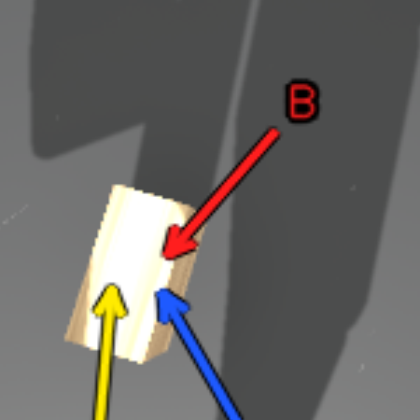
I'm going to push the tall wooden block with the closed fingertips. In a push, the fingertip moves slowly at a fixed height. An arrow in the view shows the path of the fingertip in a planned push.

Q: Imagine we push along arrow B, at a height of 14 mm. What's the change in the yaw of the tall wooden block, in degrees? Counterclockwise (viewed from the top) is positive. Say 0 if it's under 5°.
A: 0
